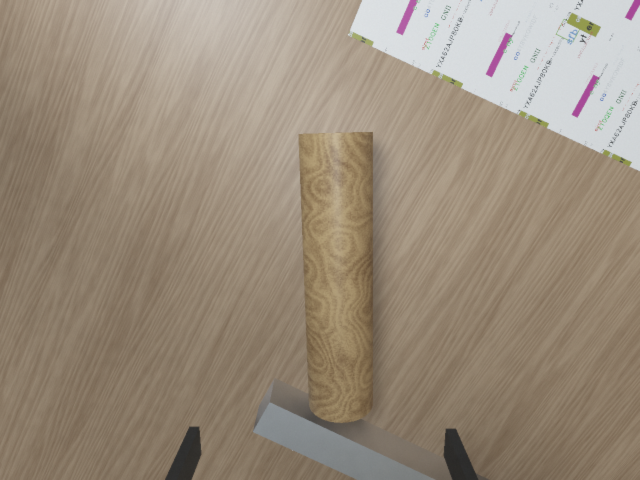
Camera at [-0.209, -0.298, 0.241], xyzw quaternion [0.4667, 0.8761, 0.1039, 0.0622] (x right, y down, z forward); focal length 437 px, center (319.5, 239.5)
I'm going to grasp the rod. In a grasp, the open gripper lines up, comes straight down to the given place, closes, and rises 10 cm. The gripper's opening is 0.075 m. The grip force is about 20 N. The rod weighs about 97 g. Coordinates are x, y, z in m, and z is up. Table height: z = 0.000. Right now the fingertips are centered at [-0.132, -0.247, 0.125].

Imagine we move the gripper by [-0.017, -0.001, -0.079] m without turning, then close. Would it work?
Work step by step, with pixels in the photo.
Open fingertips: [262, 299] and [419, 299]
Their height above the table: 0.045 m
Way in: clear.
Between the pads: nothing. They close 0.008 m short of it.
Answer: No.

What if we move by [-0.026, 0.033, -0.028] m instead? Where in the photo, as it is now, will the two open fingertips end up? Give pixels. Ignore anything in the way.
[335, 380] and [539, 381]

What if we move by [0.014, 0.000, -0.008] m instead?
[187, 452] and [412, 454]

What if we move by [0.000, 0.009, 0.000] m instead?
[226, 453] and [467, 454]

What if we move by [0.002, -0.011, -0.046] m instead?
[205, 354] and [389, 355]

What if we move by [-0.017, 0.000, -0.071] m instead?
[262, 307] and [425, 307]

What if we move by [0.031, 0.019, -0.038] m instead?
[229, 452] and [411, 454]
